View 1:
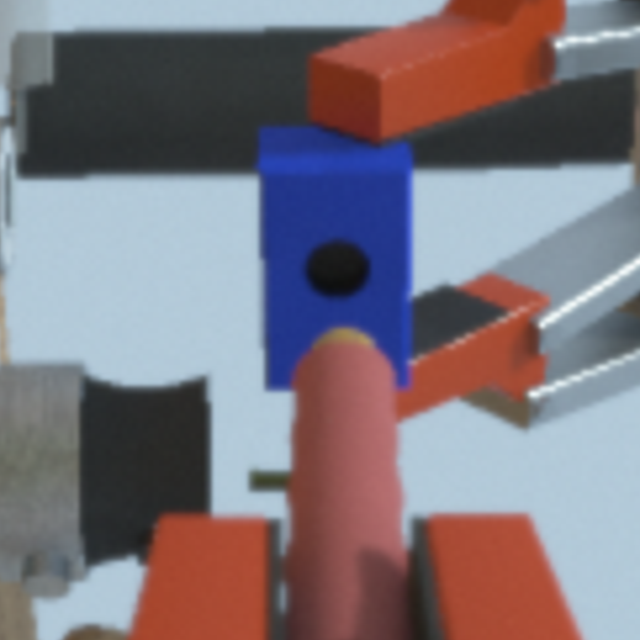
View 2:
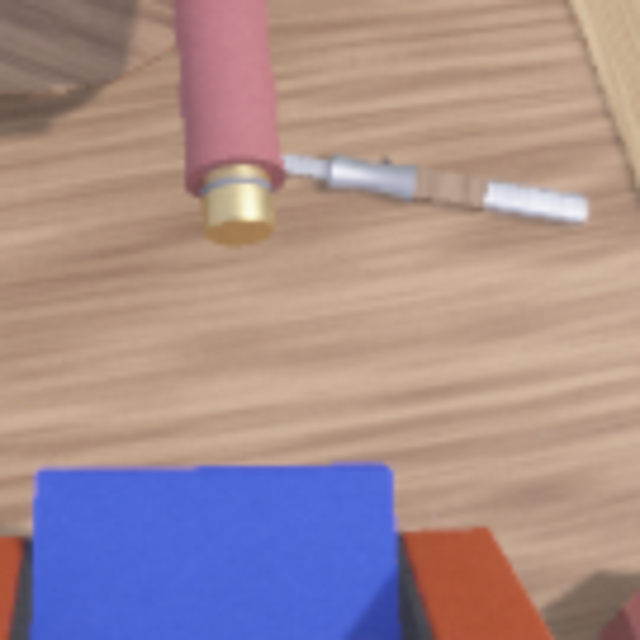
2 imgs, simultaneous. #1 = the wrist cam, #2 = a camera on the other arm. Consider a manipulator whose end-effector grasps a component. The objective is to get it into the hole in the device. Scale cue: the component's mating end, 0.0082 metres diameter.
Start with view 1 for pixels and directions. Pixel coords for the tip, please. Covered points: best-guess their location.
(343, 356)

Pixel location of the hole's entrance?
(337, 269)

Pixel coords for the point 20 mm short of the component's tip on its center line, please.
(344, 449)

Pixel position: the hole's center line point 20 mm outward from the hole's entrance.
(341, 334)

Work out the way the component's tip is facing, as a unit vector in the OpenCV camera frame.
[0.06, -0.39, 0.92]

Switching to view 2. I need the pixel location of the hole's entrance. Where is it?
(231, 484)

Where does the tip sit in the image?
(239, 232)

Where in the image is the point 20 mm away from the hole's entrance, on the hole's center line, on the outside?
(227, 308)

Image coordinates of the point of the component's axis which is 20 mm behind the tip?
(226, 83)

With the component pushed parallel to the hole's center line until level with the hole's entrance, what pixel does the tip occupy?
(247, 484)

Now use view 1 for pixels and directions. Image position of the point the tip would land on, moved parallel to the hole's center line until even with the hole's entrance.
(336, 258)

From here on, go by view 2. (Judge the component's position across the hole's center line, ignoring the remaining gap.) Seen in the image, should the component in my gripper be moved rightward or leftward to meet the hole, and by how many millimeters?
Leftward, 1.7 mm

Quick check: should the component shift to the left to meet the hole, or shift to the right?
It should shift to the left.

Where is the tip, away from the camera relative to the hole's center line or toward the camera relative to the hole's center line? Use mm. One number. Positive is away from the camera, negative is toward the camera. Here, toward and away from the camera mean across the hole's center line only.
0.2

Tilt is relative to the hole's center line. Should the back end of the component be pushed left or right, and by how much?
Right, 2°

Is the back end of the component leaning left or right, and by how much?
Left, 2°
